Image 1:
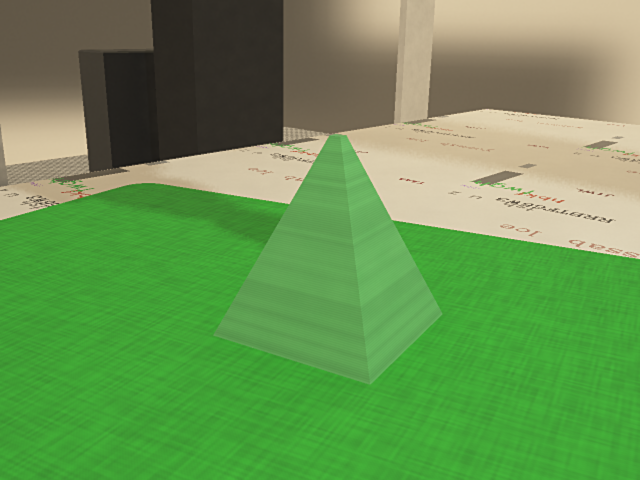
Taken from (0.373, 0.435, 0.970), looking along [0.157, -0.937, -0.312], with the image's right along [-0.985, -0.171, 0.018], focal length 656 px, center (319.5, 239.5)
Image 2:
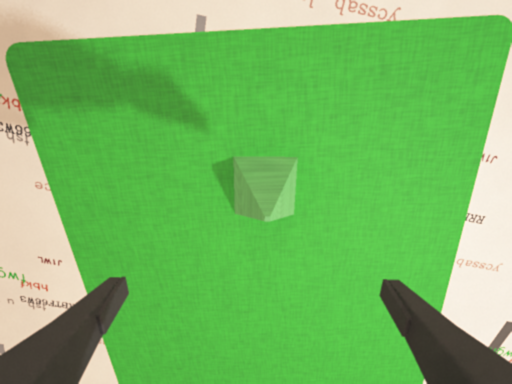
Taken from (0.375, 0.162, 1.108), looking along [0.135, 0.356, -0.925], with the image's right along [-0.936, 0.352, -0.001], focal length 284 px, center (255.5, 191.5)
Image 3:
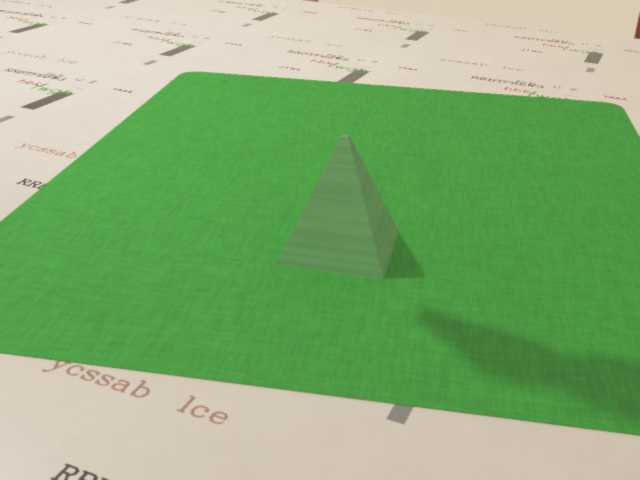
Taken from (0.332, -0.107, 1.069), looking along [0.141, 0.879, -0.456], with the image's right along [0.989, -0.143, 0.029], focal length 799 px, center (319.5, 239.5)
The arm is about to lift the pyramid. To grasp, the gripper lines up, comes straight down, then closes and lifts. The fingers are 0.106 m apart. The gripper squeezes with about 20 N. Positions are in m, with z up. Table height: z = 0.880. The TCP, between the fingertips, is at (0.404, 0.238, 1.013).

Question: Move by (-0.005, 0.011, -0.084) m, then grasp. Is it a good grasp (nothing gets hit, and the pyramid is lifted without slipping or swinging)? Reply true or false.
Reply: true
